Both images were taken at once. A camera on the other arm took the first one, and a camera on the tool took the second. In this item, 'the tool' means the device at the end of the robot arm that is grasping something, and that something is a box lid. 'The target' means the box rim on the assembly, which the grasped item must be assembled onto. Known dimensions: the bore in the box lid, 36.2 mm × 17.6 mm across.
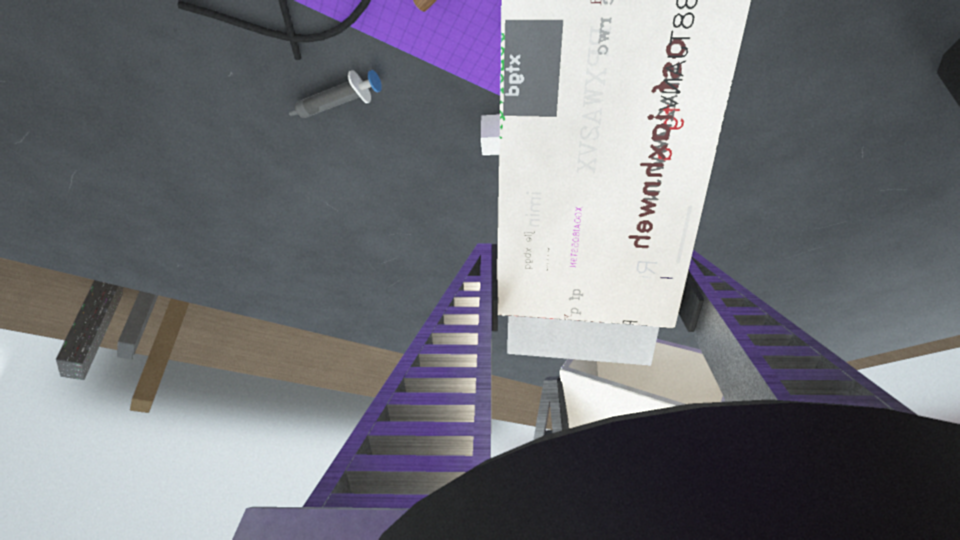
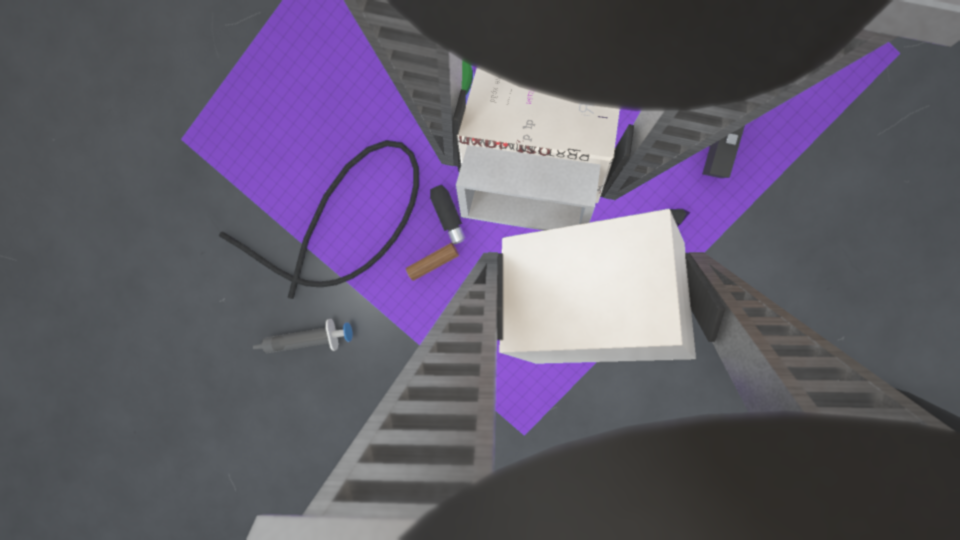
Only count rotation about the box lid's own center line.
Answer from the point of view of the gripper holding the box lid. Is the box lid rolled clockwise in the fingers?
no
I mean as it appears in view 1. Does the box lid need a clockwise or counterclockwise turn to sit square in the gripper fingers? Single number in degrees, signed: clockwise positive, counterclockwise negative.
-27.2
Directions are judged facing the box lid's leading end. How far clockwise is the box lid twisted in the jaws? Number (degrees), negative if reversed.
27.2
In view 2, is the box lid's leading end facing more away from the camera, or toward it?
away
